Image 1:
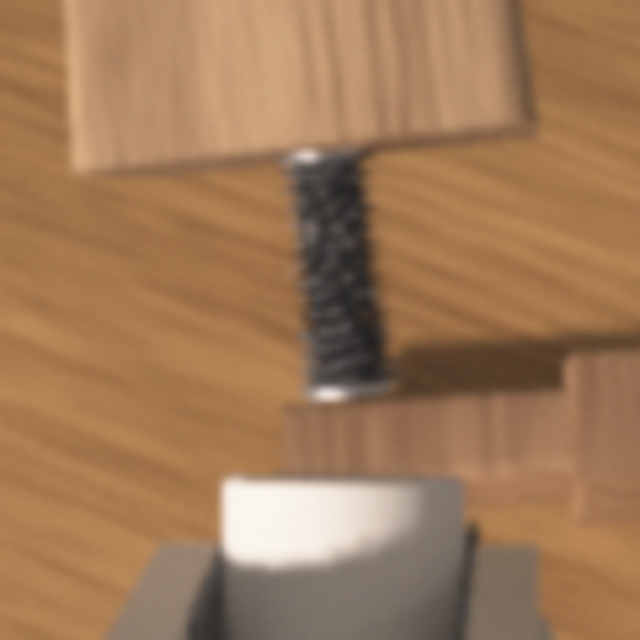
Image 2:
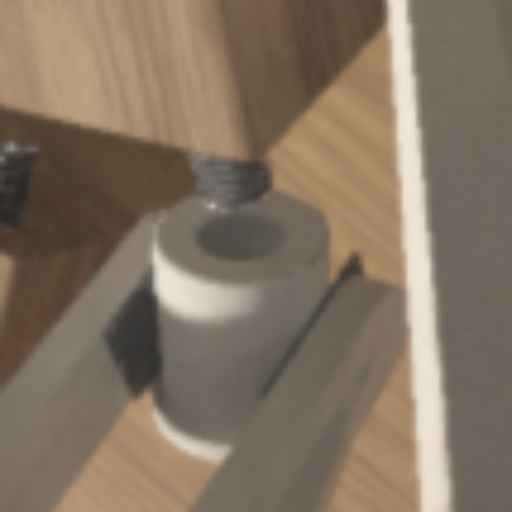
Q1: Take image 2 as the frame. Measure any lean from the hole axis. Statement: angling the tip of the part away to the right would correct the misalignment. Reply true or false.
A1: false
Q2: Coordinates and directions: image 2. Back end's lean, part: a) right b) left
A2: b
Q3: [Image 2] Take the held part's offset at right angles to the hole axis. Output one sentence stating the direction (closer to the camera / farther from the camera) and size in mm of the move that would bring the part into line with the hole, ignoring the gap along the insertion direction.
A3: Move it 2 mm farther from the camera.
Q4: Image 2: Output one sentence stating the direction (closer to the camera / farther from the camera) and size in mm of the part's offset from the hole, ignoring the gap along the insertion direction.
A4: The part is 2 mm closer to the camera.
